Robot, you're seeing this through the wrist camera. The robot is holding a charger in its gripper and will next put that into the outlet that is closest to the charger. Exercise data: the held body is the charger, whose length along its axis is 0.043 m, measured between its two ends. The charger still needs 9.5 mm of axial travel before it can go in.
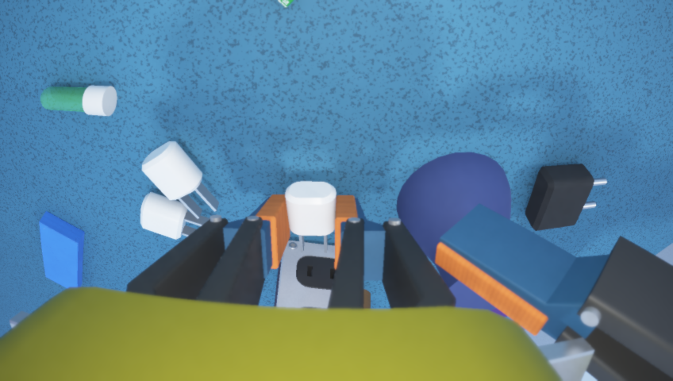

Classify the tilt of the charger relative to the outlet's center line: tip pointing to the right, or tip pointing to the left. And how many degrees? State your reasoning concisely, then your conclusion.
Tip at (314, 248)
30 mm back along its center line: (311, 209)
If it were straight, that would be at (323, 209)
The difference has a component of 11.2 px to the left
At about 2.06 px/mm, that's 11.2 / 2.06 = 5.4 mm
Its tail end leans asin(5.4 / 30) = 10° that way, so its tip points to the right
Final answer: 10° right
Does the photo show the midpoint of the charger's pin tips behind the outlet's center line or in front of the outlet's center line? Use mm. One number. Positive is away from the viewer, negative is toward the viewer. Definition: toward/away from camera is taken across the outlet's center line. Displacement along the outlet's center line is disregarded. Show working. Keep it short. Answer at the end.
Tip at (314, 248), outlet at (321, 272)
Gap along the axis ≈ 9.5 mm
Pushed straight in, it lands at (311, 259)
Its miss has a component of 10.3 px away from the viewer
Scale that way ≈ 1.41 px/mm
Offset = 10.3 / 1.41 = 7.3 mm
Final answer: +7.3
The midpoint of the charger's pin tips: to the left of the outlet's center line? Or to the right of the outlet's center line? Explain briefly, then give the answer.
Tip at (314, 248), outlet at (321, 272)
Gap along the axis ≈ 9.5 mm
Pushed straight in, it lands at (311, 259)
Its miss has a component of 12.3 px to the left
Scale that way ≈ 1.79 px/mm
Offset = 12.3 / 1.79 = 6.9 mm
Final answer: left
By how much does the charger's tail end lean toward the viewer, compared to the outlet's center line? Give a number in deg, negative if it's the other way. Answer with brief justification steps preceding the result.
Tip at (314, 248)
30 mm back along its center line: (311, 209)
If it were straight, that would be at (323, 209)
The difference has a component of 1.8 px toward the viewer
At about 1.43 px/mm, that's 1.8 / 1.43 = 1.3 mm
Its tail end leans asin(1.3 / 30) = 2° that way, so its tip points away from the viewer
Final answer: +2
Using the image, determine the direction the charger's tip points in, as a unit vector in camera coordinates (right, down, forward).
[0.00, 0.75, 0.66]
